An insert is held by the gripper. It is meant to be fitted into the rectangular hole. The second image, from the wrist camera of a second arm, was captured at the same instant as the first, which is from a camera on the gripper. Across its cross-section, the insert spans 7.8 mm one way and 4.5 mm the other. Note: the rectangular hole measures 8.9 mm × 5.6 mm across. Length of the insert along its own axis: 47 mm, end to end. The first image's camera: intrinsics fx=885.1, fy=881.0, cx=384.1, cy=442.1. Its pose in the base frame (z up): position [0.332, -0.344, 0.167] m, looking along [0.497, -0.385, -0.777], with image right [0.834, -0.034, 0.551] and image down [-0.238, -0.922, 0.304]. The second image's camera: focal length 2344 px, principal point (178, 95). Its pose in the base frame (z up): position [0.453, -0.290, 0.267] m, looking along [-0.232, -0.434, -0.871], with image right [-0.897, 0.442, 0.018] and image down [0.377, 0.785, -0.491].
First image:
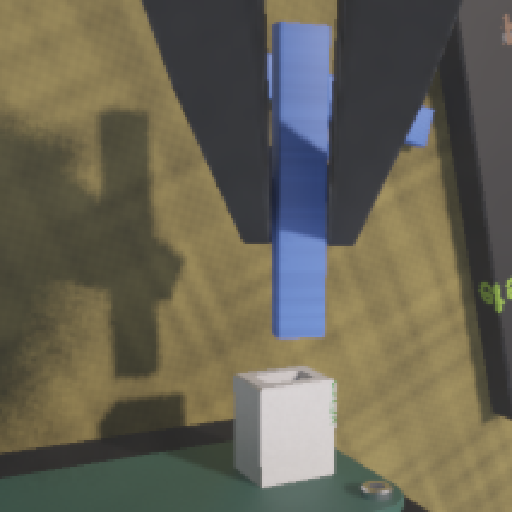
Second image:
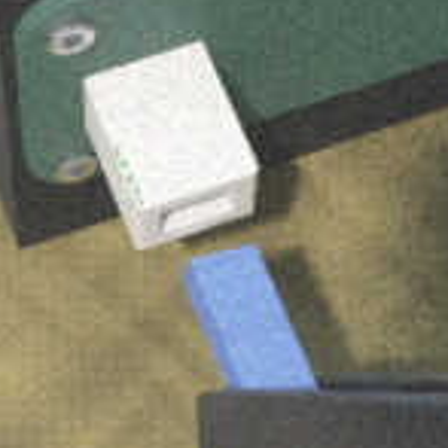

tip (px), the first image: (297, 334)
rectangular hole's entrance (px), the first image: (284, 376)
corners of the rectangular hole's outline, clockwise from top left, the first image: (253, 375), (299, 369), (315, 377), (268, 383)
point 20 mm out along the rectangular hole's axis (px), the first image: (285, 258)
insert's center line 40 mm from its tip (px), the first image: (300, 73)
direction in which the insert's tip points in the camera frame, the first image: [-0.04, 0.94, 0.34]
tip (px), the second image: (219, 262)
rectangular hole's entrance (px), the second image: (197, 211)
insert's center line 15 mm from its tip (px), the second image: (271, 384)
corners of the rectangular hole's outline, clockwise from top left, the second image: (160, 213), (236, 187), (234, 210), (159, 235)
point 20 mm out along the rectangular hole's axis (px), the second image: (265, 369)
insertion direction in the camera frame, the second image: [-0.36, -0.82, 0.45]
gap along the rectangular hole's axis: 0.0079 m
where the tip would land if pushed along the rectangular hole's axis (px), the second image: (192, 200)
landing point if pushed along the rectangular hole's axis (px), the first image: (297, 381)

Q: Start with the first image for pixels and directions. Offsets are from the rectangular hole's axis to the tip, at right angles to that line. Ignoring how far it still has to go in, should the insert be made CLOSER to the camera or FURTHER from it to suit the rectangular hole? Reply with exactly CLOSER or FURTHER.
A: FURTHER

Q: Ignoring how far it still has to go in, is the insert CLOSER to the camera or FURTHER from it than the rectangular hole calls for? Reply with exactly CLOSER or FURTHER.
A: CLOSER

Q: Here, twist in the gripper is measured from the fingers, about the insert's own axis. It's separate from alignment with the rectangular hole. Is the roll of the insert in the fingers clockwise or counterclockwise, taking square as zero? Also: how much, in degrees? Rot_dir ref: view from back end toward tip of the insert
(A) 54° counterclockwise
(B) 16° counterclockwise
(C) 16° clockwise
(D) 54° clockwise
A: B

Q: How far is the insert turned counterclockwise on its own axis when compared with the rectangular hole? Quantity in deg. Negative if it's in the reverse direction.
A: -12
